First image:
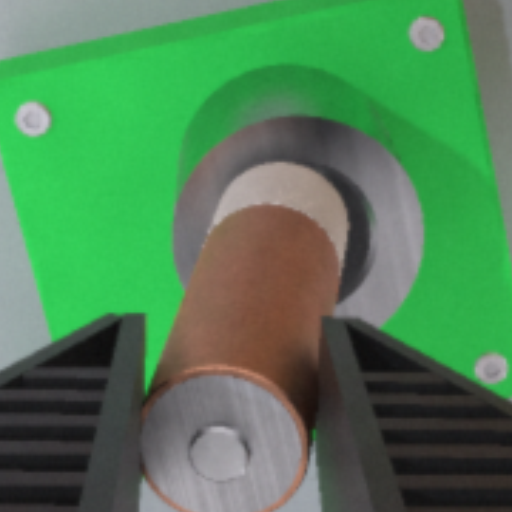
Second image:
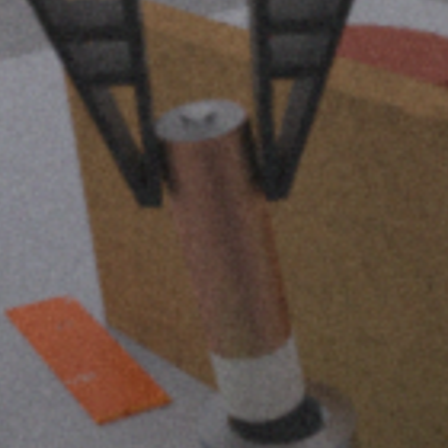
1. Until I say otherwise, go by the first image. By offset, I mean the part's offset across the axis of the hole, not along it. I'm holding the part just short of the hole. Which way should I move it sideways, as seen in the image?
Right.

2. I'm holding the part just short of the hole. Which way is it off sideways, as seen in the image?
Left.

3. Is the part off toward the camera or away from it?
toward

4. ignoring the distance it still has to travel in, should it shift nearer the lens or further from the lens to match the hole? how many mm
further from the lens, 3 mm

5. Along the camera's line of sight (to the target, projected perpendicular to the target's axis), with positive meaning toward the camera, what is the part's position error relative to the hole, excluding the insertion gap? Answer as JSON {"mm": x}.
{"mm": 3}

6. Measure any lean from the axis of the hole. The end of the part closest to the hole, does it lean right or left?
It leans right.

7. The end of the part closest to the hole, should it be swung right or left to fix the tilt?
It should be swung left.

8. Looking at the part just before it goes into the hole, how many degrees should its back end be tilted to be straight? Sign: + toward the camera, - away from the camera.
+4°

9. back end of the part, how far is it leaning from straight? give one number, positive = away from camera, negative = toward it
+4°

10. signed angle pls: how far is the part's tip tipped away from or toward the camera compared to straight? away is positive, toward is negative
-4°
